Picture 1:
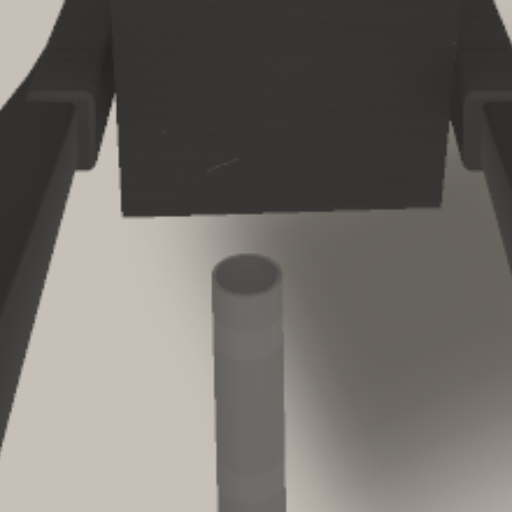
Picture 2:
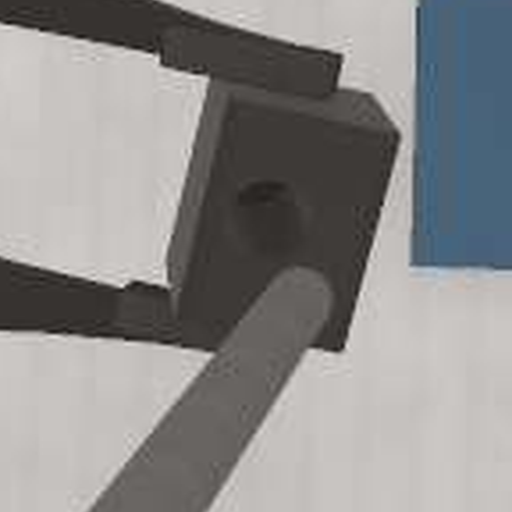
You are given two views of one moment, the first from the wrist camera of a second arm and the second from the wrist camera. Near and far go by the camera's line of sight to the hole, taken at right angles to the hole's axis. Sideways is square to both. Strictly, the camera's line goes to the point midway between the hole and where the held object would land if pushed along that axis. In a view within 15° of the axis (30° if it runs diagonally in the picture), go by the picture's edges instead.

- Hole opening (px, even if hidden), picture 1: (286, 161)
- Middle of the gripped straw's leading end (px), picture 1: (246, 274)
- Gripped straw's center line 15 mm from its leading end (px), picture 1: (249, 386)
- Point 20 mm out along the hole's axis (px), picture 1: (283, 288)
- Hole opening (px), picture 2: (269, 221)
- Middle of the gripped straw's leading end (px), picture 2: (300, 299)
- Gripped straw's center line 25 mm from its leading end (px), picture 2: (266, 346)
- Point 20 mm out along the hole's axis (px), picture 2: (283, 261)
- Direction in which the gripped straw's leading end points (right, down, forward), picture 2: [0.26, -0.17, 0.95]
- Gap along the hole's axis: 21.1 mm
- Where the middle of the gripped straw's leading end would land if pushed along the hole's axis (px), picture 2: (283, 253)
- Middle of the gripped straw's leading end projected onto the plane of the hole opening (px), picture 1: (247, 141)

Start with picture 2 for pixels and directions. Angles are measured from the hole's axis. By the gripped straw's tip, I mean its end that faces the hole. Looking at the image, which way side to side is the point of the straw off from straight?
Right

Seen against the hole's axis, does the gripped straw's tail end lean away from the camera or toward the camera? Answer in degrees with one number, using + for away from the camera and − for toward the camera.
-9.4

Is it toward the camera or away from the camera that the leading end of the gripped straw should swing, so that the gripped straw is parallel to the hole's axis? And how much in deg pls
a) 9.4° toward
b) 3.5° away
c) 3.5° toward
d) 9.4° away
a

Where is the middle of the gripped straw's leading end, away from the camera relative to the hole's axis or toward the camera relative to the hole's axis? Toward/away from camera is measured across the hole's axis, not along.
Away

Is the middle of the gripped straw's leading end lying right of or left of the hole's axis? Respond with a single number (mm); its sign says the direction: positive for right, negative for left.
0.3

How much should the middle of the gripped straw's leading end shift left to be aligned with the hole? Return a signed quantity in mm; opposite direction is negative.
0.3

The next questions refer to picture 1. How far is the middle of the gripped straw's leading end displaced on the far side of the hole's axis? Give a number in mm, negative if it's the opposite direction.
2.8

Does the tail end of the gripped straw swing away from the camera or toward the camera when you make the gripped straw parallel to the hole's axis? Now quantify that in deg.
15.5° away

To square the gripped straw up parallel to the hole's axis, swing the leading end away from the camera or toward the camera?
Toward
